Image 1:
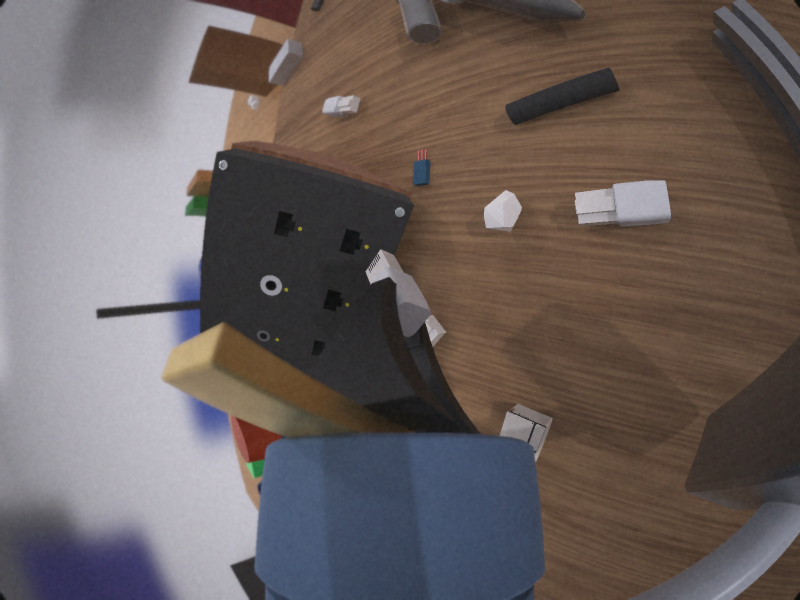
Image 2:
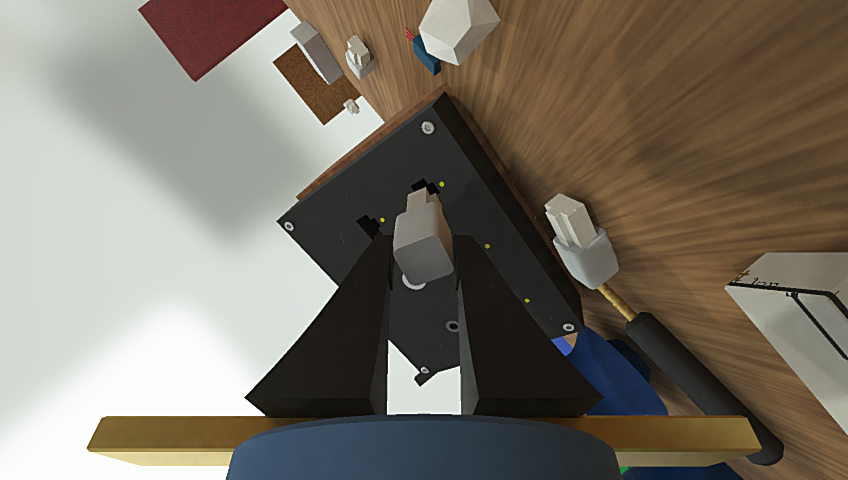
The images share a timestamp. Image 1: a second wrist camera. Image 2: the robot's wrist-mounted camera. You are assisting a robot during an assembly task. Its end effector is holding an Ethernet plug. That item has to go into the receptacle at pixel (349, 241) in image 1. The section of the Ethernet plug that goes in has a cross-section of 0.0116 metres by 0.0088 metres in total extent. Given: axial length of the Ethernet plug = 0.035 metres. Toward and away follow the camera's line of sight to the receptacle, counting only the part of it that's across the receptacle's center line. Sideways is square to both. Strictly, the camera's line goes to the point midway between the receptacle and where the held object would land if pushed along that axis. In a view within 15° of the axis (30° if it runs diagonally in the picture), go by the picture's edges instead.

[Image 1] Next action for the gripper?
Tilt the Ethernet plug's rear end 9.7 degrees left and 10.3 degrees closer to the camera, pivoting on its leading end. Roll it 13.2 degrees counterclockwise, as seen from its rear end. Shift the Ethernet plug 12 mm left. Then slide it straight in.
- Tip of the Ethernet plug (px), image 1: (379, 263)
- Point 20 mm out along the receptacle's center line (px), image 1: (349, 257)
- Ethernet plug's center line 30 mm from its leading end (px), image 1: (402, 310)
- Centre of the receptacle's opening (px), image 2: (425, 193)
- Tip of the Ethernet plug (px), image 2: (423, 205)
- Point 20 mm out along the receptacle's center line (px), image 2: (413, 217)
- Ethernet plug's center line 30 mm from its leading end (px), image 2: (423, 252)
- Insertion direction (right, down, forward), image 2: [0.24, -0.54, 0.81]
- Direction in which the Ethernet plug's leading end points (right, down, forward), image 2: [0.00, -0.51, 0.86]
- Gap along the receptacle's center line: 29 mm
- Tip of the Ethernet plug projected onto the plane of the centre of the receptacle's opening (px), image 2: (440, 171)
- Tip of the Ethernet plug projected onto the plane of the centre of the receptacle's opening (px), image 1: (374, 239)
